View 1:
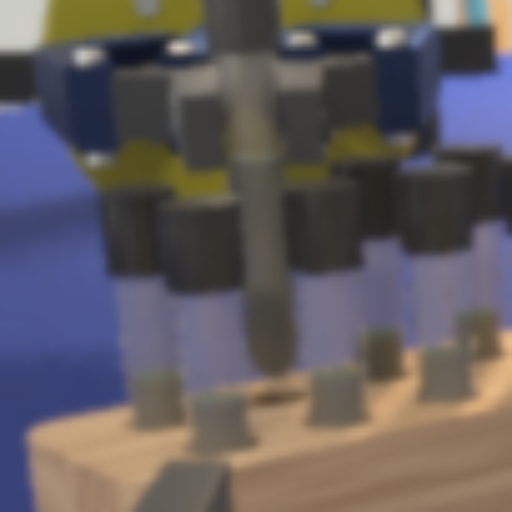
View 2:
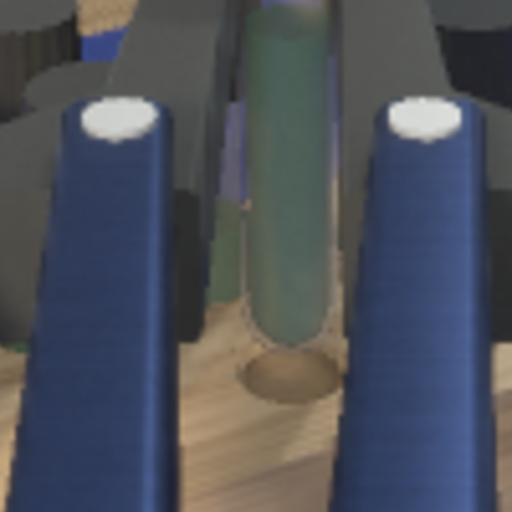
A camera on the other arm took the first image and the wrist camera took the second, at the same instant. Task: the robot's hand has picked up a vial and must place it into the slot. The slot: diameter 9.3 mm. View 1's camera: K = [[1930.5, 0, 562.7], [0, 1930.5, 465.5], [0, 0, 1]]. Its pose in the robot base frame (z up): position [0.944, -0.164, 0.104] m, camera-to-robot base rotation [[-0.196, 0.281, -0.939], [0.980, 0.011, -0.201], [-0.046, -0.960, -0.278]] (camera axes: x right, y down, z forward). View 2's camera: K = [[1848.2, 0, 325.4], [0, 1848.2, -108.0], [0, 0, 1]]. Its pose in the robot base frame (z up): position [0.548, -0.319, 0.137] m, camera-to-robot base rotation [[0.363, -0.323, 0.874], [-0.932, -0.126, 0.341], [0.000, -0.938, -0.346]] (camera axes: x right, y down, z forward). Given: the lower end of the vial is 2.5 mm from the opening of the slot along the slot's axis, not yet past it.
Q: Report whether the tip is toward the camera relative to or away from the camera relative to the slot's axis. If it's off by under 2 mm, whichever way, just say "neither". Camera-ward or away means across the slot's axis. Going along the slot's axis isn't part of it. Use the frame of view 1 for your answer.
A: neither
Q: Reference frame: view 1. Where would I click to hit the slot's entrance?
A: x=274, y=397
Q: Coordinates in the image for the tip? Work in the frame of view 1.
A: x=275, y=380
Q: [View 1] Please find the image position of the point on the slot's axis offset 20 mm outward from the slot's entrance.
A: x=262, y=263
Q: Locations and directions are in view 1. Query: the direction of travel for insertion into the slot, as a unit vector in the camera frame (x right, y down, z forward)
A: [0.05, 0.96, 0.28]
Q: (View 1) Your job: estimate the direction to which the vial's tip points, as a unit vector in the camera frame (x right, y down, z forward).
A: [0.05, 0.96, 0.28]
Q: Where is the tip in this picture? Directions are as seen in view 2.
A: x=289, y=347
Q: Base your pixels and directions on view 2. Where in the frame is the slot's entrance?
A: x=292, y=369
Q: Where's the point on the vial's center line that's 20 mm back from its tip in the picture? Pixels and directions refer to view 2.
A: x=288, y=153
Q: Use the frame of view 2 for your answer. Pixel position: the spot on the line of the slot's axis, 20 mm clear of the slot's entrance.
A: x=291, y=177
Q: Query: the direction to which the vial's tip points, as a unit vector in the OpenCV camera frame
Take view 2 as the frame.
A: [0.00, 0.94, 0.34]
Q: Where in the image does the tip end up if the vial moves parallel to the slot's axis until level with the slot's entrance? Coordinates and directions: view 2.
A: x=289, y=370
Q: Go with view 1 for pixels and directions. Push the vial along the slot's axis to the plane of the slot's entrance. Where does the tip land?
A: x=276, y=397
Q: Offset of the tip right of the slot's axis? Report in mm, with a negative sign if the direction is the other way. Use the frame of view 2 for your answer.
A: 0
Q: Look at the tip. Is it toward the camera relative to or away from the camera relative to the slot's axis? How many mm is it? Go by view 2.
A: 0 mm
